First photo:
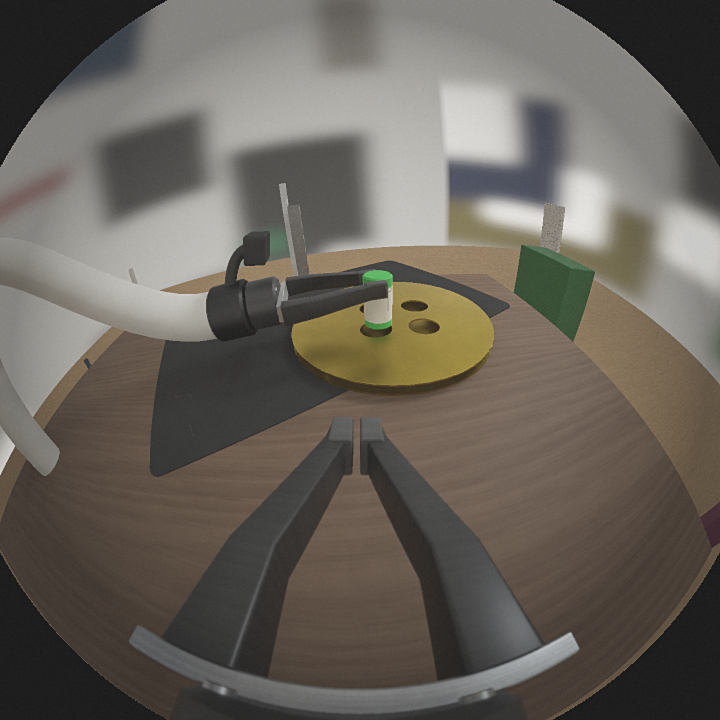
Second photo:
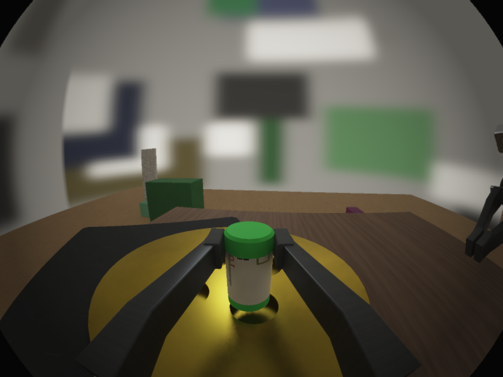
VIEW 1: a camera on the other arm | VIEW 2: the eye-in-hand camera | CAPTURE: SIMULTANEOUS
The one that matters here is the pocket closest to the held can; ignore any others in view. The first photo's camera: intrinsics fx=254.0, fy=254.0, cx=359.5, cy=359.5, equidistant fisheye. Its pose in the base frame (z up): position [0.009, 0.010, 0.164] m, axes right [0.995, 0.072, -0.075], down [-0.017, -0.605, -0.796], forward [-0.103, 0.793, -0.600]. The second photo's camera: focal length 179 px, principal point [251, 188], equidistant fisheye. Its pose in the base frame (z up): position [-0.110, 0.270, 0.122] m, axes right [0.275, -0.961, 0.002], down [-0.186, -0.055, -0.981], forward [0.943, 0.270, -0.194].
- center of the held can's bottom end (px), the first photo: [378, 323]
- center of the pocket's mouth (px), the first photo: [376, 328]
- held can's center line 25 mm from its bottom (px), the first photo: [378, 306]
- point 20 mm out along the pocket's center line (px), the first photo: [375, 315]
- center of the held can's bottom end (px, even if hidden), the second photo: [248, 298]
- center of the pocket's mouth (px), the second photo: [254, 305]
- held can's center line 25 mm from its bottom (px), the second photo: [248, 277]
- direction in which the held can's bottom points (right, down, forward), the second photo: [-0.01, 0.99, 0.17]
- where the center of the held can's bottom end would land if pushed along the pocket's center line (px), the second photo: [248, 301]
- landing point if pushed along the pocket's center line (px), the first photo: [378, 326]

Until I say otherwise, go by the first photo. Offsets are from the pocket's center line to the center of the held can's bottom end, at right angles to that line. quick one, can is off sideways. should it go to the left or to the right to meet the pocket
to the left

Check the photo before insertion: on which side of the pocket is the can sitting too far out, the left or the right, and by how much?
The right, 3.3 mm

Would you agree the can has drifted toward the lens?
No

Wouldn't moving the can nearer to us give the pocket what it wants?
Yes
